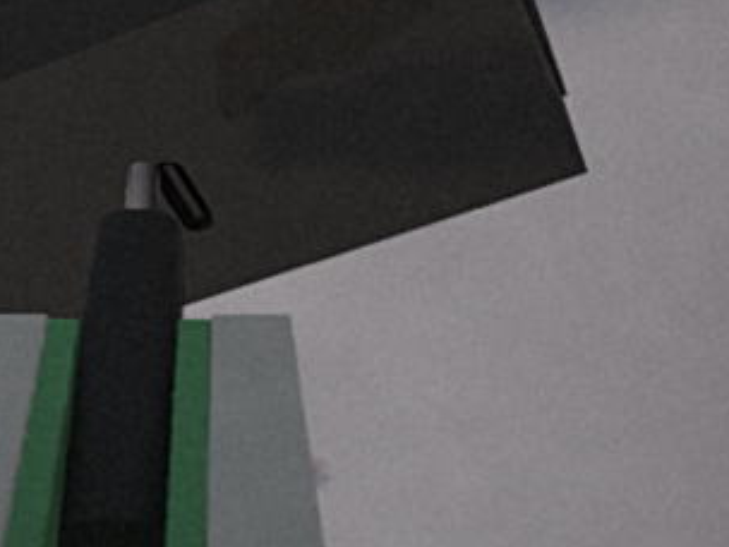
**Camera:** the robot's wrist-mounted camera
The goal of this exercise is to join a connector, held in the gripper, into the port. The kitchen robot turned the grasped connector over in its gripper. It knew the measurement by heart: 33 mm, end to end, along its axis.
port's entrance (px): [183, 197]
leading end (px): [144, 198]
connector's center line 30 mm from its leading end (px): [119, 533]
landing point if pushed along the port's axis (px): [149, 140]
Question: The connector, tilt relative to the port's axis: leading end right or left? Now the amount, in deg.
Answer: 0°
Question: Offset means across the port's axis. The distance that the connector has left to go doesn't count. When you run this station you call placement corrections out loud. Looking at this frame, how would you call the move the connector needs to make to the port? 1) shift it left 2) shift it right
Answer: 2
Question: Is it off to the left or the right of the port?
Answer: left
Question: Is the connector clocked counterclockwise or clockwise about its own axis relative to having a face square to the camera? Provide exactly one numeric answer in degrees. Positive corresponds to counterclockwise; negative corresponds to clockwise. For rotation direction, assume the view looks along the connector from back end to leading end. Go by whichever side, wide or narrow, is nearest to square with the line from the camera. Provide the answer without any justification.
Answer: 5
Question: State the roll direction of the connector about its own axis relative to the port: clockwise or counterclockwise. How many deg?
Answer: clockwise, 25°
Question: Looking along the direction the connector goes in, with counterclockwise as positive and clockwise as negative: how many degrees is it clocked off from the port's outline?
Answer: -25°
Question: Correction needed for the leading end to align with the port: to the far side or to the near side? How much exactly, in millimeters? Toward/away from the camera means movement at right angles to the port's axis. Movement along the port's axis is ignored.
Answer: far side, 6.3 mm
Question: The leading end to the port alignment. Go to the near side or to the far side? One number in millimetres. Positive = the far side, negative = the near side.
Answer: 6.3
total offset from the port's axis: 7.1 mm
